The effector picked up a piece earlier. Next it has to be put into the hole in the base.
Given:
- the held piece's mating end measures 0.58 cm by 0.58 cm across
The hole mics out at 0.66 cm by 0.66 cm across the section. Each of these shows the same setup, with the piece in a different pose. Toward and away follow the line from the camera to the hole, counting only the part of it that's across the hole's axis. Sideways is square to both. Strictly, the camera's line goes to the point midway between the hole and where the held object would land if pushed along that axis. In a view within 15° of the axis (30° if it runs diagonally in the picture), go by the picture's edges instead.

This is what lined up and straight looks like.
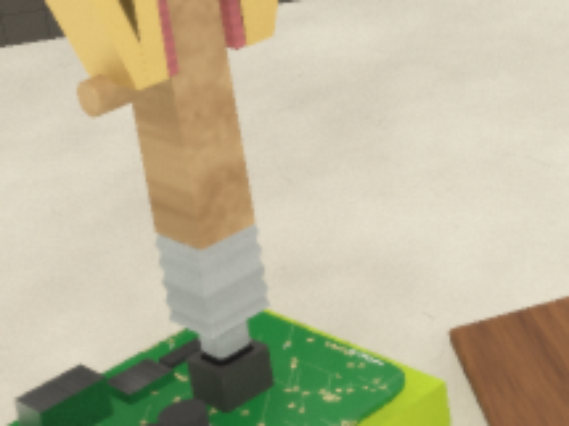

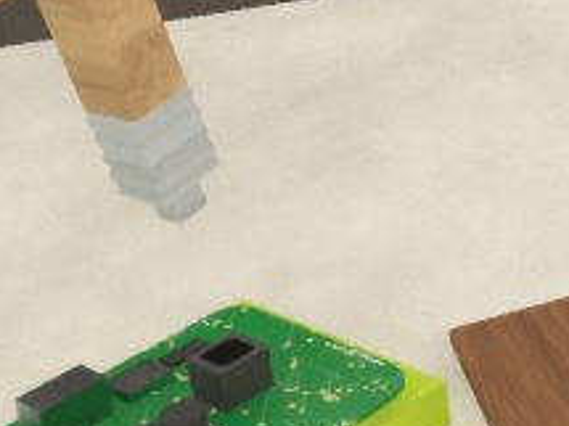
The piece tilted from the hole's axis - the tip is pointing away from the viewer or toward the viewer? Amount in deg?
6° away
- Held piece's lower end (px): (183, 210)
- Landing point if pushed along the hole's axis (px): (210, 362)

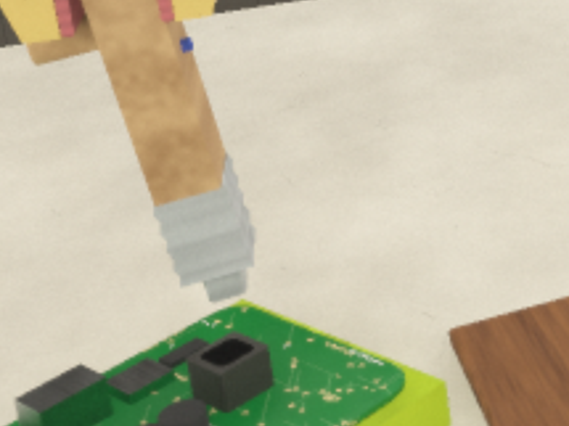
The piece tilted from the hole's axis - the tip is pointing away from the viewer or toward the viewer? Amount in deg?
4° away
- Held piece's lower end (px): (229, 288)
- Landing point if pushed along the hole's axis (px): (239, 351)

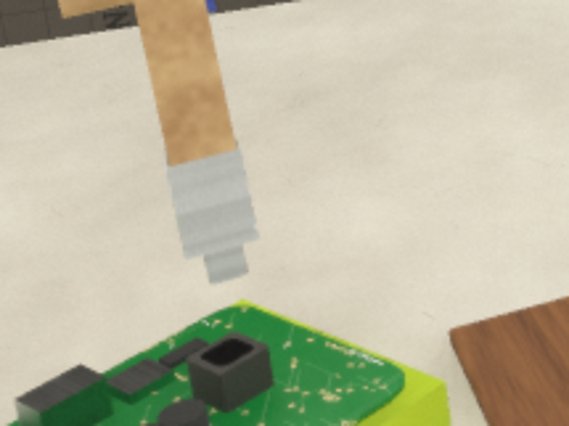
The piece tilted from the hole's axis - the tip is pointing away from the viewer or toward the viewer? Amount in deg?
7° toward
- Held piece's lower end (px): (228, 274)
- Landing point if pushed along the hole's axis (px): (242, 358)

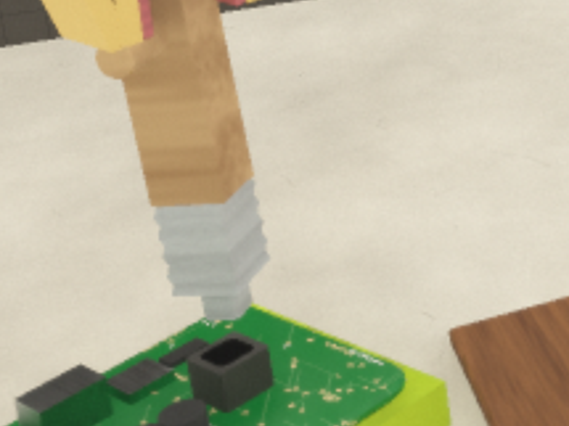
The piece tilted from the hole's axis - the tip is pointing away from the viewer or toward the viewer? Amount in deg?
2° toward
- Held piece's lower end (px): (229, 311)
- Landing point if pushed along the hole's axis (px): (237, 356)
